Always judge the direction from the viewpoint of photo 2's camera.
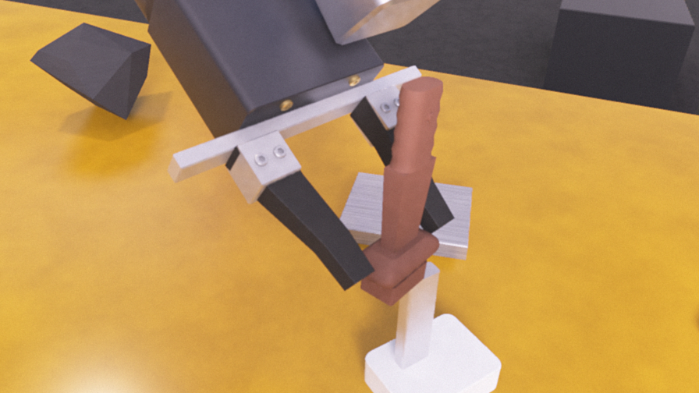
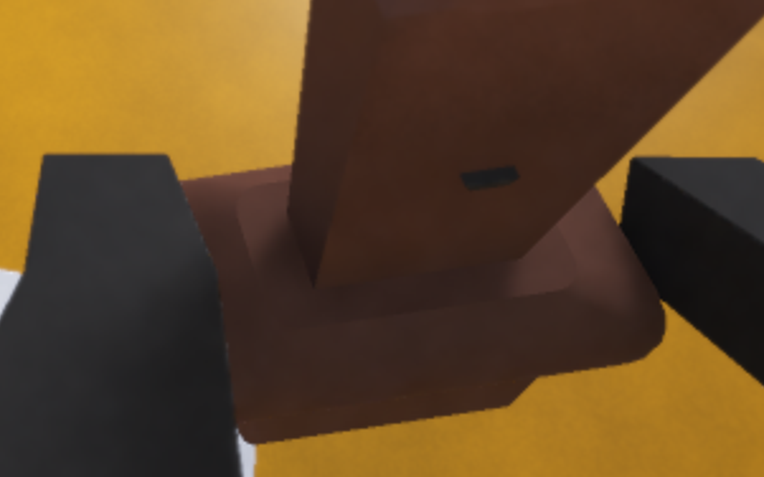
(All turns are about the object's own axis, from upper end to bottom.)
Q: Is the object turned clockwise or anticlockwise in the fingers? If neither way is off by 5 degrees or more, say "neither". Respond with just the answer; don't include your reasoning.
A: anticlockwise

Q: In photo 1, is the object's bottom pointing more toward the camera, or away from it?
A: away

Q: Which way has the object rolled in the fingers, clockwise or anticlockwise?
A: anticlockwise
